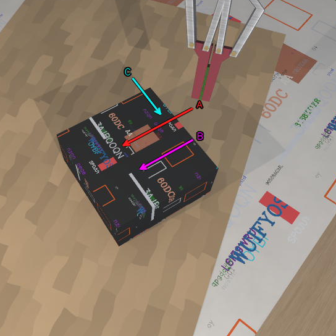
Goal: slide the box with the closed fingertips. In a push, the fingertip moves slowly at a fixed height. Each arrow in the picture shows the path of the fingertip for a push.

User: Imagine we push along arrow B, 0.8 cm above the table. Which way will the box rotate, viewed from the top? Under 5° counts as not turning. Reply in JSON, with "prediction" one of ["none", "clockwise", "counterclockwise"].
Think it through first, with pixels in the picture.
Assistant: The push goes from [192, 140] to [140, 168].
In the picture, it goes mostly left.
The center of mass is at [135, 163]. Projected to the push's height, it's at [135, 172].
The push's line passes through the center of mass.
Pushing left, through the center of mass, slides it with almost no turn.
Answer: {"prediction": "none"}
